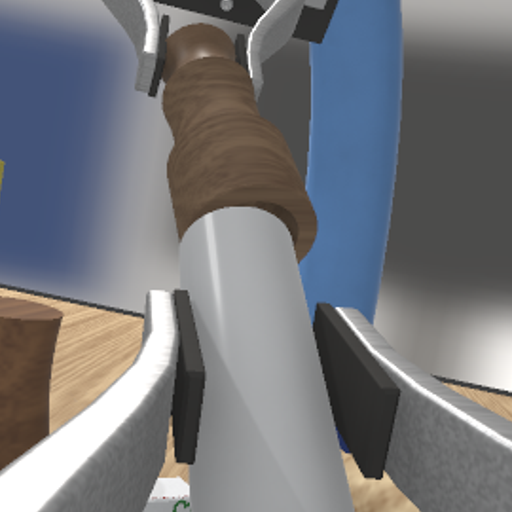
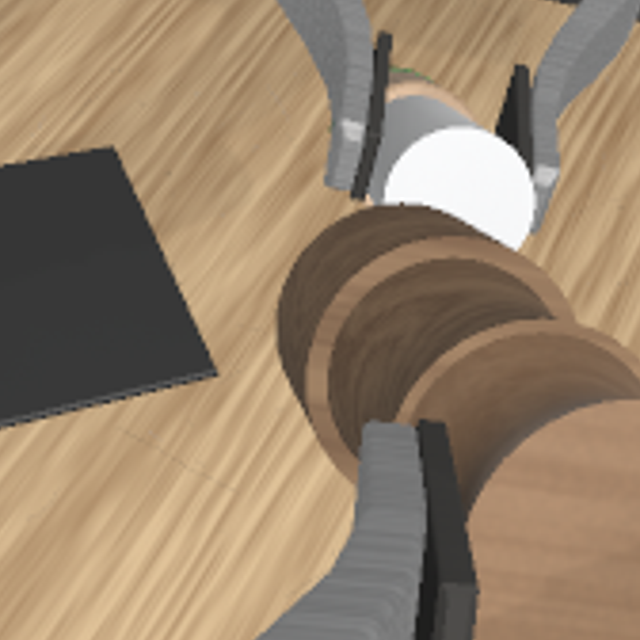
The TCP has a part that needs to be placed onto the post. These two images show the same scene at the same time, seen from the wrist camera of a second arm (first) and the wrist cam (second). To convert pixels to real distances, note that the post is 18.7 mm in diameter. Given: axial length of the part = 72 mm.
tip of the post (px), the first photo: (235, 251)
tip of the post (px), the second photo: (459, 204)
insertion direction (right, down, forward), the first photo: [0.00, 0.67, -0.75]
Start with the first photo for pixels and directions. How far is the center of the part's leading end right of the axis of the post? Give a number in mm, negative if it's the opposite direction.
2.8
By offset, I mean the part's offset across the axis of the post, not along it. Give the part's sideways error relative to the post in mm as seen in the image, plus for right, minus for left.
+2.8 mm
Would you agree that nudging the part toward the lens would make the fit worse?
No
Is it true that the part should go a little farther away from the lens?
No
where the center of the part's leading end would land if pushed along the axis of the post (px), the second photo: (383, 290)
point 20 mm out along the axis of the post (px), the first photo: (226, 181)
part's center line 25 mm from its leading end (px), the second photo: (449, 379)
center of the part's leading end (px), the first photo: (249, 239)
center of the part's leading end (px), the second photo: (396, 324)
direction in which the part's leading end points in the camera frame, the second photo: [-0.18, -0.24, 0.95]
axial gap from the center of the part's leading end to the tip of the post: 18.8 mm
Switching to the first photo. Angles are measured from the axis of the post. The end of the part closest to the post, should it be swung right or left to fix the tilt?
It should be swung left.
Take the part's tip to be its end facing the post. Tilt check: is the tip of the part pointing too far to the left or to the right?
right
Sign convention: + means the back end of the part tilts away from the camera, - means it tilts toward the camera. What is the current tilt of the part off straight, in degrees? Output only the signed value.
-4
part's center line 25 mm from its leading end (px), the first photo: (227, 164)
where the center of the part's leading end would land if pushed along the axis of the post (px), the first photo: (260, 307)
